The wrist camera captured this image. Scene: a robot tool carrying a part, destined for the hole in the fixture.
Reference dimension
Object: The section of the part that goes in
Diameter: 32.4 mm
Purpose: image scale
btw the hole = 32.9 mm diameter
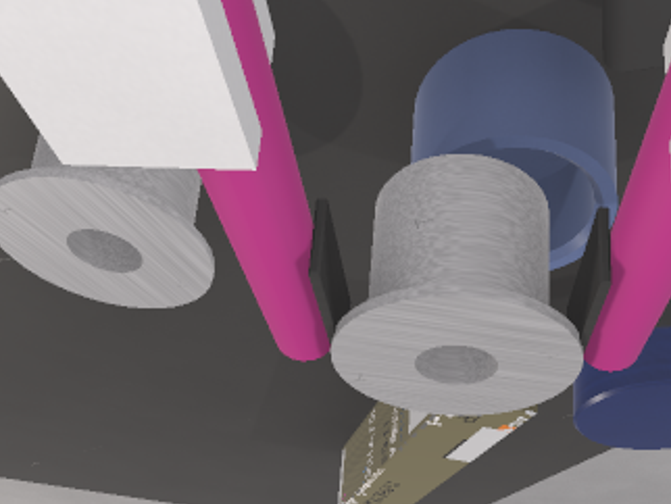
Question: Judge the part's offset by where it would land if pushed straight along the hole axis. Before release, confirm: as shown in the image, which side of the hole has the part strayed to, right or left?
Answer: Left
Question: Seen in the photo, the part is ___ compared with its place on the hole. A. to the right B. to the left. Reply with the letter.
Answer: B
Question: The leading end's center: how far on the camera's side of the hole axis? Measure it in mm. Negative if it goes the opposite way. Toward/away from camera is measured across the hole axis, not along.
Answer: 8.4
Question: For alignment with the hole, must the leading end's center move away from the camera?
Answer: yes
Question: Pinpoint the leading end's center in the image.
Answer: (461, 218)
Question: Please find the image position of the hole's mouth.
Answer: (511, 215)
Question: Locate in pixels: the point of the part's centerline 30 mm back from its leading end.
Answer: (456, 362)
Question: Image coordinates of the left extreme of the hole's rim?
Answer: (429, 215)
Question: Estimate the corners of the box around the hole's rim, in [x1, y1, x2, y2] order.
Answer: [429, 155, 594, 264]
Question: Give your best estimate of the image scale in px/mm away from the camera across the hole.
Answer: 3.3
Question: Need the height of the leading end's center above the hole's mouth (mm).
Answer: 7.3 mm
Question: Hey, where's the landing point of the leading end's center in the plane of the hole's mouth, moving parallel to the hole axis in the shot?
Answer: (462, 186)
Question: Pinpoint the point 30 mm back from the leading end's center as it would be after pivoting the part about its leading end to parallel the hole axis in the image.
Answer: (456, 362)
